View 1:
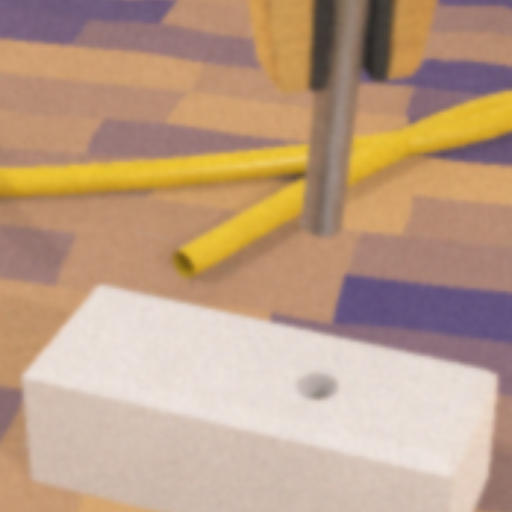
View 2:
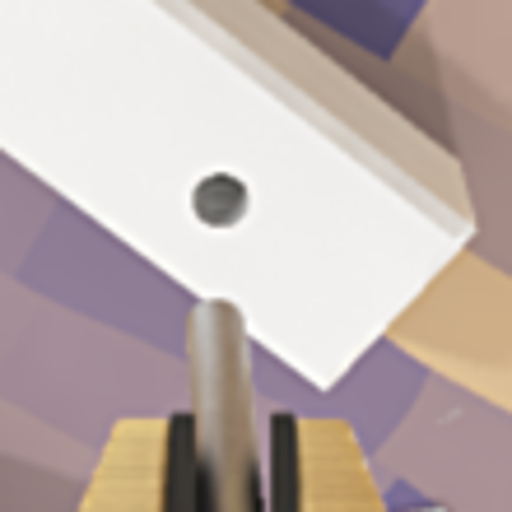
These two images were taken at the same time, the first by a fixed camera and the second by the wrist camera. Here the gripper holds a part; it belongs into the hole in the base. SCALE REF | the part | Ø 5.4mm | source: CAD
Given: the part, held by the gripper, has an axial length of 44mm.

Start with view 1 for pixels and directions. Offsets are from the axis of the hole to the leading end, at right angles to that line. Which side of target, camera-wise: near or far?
Near.
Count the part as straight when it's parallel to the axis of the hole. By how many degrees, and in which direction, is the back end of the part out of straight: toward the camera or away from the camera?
3.4°, toward the camera
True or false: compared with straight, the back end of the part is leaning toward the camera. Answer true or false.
true
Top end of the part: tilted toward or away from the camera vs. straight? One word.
toward
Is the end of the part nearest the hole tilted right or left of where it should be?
left
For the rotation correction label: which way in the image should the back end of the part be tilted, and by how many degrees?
Left, 4.1°
